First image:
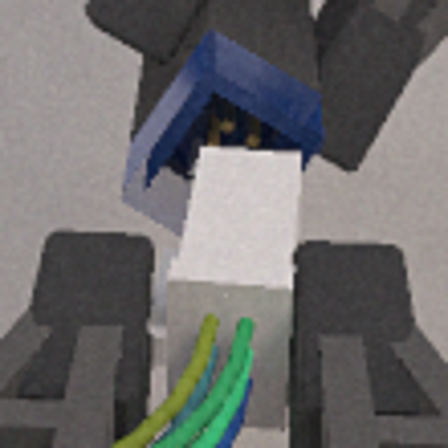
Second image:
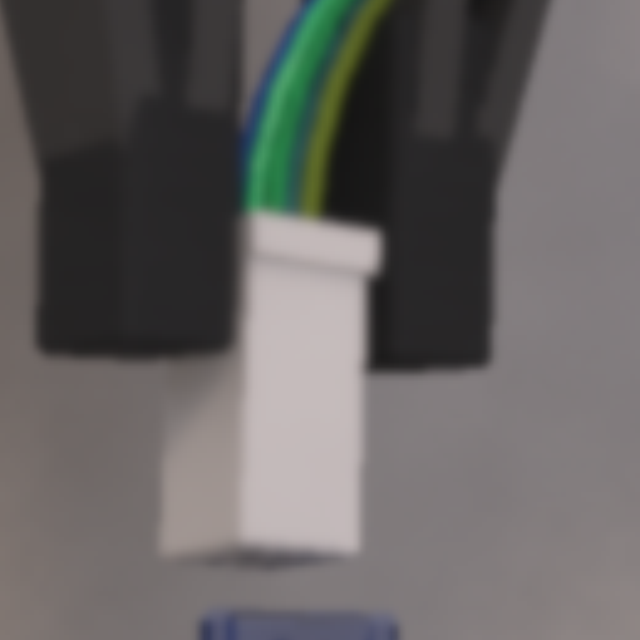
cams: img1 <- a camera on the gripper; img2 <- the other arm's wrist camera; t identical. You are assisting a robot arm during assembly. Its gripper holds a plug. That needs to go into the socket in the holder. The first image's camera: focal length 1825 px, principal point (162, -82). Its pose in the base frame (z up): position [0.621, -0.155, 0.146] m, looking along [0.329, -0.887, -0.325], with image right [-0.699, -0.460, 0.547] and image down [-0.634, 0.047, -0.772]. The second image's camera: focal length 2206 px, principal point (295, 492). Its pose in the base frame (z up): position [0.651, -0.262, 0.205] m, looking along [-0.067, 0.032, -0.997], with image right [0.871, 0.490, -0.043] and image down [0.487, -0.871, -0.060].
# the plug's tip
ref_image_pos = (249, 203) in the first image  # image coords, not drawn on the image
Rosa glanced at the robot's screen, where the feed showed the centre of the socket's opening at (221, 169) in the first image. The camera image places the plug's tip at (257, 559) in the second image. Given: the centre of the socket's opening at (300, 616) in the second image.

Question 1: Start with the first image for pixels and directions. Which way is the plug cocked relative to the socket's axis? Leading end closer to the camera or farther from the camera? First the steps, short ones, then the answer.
Leading end at (249, 203)
10 mm back along its center line: (236, 294)
If it were straight, that would be at (249, 277)
The difference has a component of 17.8 px farther from the camera
At about 14.97 px/mm, that's 17.8 / 14.97 = 1.2 mm
Its tail end leans asin(1.2 / 10) = 7° that way, so its leading end points closer to the camera
Answer: closer
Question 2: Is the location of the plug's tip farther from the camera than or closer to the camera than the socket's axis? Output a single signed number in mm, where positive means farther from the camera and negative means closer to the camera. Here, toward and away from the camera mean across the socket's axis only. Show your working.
The first image: leading end at (249, 203), socket at (221, 169)
The second image: leading end at (257, 559), socket at (300, 616)
Let g be the gap along the axis, d the offset away from the first image's camera, and s the offset to the right in the first image
s ≈ 1.9 mm
In the first image it looks 2.1 mm out along the axis: 0.42 g + 0.91 d - 0.02 s = 2.1
In the second image it looks 2.7 mm out along the axis: 1.0 g + 0.05 d - 0.03 s = 2.7
Solving: g = 2.7 mm, d = 1.1 mm
Answer: +1.1
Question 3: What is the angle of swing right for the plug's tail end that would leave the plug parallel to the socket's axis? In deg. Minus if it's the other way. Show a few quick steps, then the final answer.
Leading end at (249, 203)
10 mm back along its center line: (236, 294)
If it were straight, that would be at (249, 277)
The difference has a component of 12.5 px left
At about 16.7 px/mm, that's 12.5 / 16.7 = 0.7 mm
Its tail end leans asin(0.7 / 10) = 4° that way, so its leading end points right
Answer: +4
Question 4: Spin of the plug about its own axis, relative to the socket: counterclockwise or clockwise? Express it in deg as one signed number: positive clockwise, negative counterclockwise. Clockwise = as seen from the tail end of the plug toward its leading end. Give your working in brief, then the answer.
Across its leading end, its midline runs from (200, 199) to (299, 207)
Matched to the socket, that would run from (207, 178) to (291, 228)
So it's rolled about 31° counterclockwise
Answer: -31
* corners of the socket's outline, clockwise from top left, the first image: (213, 91), (301, 144), (229, 245), (143, 194)
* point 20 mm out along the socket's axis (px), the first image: (215, 321)
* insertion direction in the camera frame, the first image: [0.05, -0.29, 0.96]
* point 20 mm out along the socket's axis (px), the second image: (310, 210)
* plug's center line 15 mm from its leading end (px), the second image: (266, 262)
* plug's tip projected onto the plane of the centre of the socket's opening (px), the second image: (255, 615)
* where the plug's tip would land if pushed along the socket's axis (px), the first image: (250, 185)
